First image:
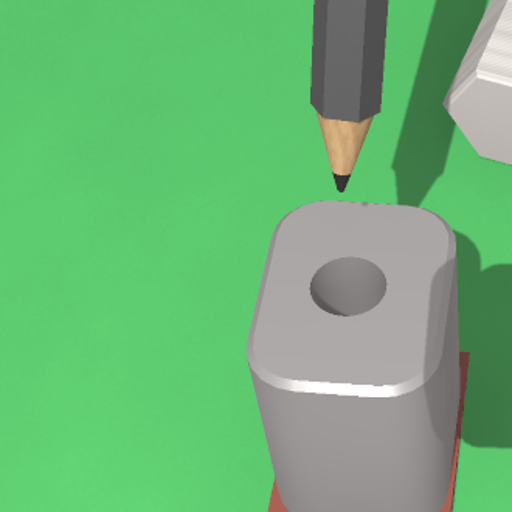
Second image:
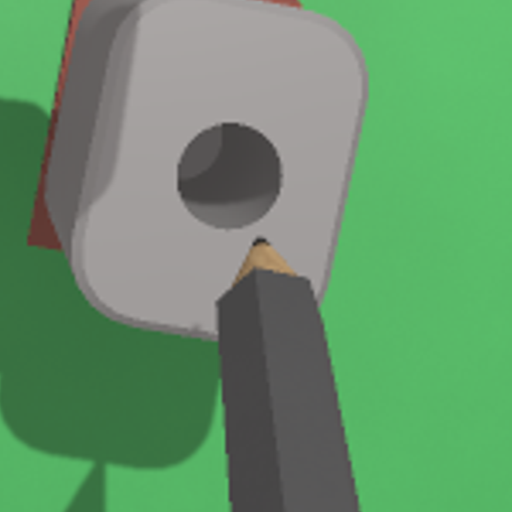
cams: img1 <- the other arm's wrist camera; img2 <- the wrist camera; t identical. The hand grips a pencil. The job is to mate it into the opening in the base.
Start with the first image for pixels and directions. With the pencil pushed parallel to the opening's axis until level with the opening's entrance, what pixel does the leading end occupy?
(350, 268)
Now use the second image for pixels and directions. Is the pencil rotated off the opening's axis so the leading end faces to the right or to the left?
right
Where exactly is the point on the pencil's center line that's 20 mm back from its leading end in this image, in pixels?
(274, 349)
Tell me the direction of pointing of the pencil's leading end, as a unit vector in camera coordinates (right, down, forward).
[0.05, -0.36, 0.93]
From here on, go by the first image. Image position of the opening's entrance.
(348, 286)
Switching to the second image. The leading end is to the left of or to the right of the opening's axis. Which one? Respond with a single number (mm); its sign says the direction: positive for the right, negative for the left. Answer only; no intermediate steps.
-1
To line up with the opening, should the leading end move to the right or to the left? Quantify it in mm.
1 mm right
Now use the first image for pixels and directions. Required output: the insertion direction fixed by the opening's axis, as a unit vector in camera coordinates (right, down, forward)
[0.01, 0.55, 0.83]
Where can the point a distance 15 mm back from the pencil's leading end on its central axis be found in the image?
(345, 100)
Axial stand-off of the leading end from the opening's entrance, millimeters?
18 mm
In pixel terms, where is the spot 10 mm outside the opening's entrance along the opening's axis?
(343, 245)
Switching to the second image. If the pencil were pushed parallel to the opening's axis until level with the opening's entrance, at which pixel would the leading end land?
(224, 208)
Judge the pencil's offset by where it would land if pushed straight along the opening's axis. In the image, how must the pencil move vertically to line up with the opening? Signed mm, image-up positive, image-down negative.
+4 mm
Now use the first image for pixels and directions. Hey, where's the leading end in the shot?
(340, 190)
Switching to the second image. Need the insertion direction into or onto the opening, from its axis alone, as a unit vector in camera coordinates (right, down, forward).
[-0.10, -0.06, 0.99]
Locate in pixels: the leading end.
(260, 240)
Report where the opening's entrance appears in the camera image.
(229, 176)
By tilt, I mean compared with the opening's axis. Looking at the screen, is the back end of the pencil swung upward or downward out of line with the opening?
downward
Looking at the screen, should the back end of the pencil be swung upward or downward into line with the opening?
upward
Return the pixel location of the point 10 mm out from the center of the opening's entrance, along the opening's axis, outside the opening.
(248, 191)
